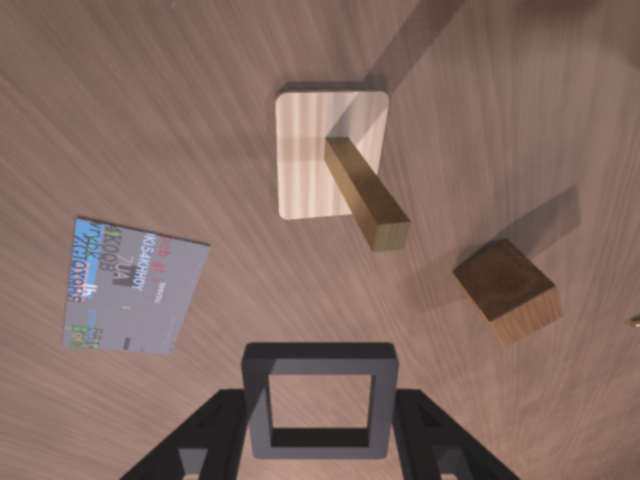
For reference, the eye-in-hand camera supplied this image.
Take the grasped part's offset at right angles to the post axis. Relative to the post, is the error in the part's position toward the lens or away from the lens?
Away from the lens
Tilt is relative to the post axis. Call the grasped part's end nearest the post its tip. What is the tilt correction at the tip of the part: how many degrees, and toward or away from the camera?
16.5° toward the camera
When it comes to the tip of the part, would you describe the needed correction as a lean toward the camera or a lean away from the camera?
Toward
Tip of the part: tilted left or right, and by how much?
Right by 7.4°
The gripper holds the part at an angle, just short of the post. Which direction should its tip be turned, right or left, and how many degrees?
Left, 7.4 degrees
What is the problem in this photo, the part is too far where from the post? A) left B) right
A
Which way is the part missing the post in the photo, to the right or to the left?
It's missing it to the left.
